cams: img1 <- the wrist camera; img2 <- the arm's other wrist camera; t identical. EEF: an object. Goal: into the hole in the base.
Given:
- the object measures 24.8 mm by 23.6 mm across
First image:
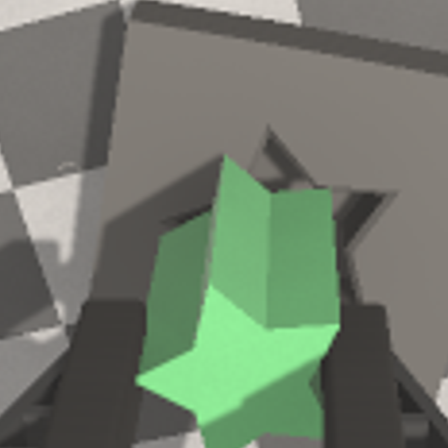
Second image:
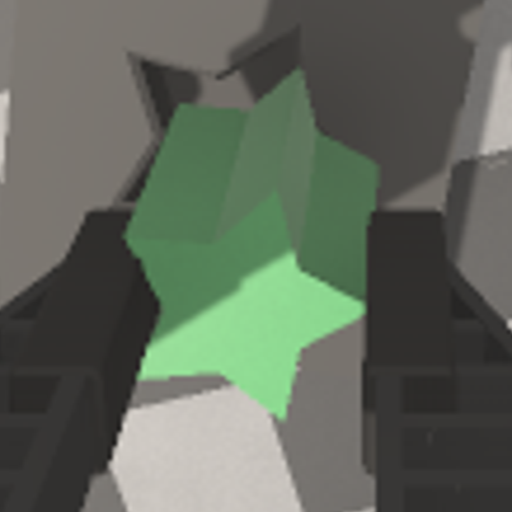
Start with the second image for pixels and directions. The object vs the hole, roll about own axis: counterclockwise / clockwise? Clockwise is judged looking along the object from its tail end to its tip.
counterclockwise
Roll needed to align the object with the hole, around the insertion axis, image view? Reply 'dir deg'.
cw 10
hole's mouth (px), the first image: (284, 242)
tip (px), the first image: (253, 237)
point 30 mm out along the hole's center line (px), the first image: (284, 345)
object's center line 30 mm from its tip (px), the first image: (247, 341)
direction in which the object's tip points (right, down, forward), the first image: [0.01, -0.44, 0.90]
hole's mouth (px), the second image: (234, 150)
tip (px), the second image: (269, 163)
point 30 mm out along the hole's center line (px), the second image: (204, 251)
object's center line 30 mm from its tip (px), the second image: (247, 267)
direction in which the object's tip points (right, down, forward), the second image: [0.00, -0.36, 0.93]
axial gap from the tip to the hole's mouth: 1 mm
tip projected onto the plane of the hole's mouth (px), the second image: (270, 160)
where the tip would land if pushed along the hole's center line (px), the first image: (254, 233)
